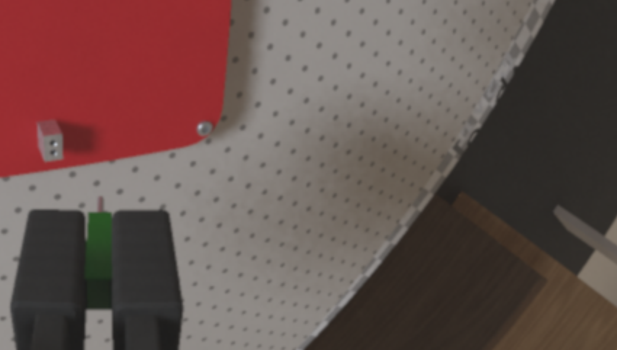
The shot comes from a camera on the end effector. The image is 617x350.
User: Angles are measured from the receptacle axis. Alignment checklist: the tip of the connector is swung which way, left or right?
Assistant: right
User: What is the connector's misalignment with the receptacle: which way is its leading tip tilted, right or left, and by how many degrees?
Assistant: Right, 16 degrees
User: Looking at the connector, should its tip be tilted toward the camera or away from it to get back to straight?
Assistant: toward
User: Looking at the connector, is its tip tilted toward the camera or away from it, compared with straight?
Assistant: away
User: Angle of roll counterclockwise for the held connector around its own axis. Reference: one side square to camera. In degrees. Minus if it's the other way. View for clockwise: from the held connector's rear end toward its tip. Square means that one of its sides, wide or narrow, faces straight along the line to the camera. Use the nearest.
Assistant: 1
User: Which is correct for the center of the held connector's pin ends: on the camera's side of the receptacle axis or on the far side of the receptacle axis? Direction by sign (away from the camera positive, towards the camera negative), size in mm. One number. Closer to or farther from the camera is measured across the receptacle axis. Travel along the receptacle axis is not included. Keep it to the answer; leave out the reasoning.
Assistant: -11
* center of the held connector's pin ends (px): (100, 204)
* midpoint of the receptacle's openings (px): (53, 147)
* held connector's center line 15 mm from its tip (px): (99, 265)
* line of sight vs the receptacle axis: 34 deg
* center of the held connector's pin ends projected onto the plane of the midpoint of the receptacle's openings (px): (48, 101)
